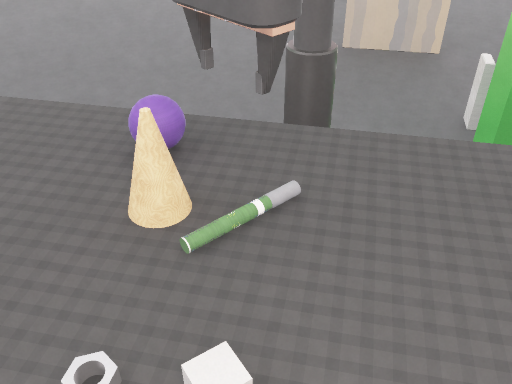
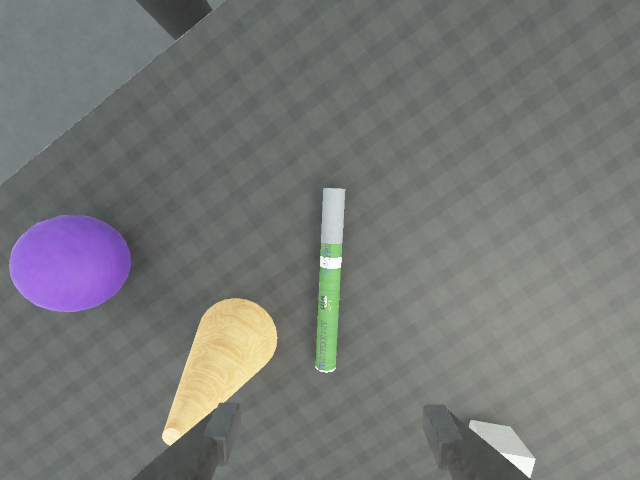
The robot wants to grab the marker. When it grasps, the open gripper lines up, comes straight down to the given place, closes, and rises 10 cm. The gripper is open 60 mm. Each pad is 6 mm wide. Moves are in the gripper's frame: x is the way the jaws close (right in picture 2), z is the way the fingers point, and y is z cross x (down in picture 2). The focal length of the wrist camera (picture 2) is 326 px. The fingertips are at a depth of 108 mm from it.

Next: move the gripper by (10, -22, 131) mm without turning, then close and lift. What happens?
The fingers miss it, and close on air.

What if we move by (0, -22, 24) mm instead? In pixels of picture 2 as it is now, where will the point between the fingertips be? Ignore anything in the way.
(330, 324)

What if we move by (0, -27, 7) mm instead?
(330, 328)

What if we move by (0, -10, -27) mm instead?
(331, 449)

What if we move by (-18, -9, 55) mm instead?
(294, 324)

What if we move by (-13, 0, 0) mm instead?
(292, 415)

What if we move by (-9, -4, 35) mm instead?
(310, 354)

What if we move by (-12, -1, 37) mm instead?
(302, 358)
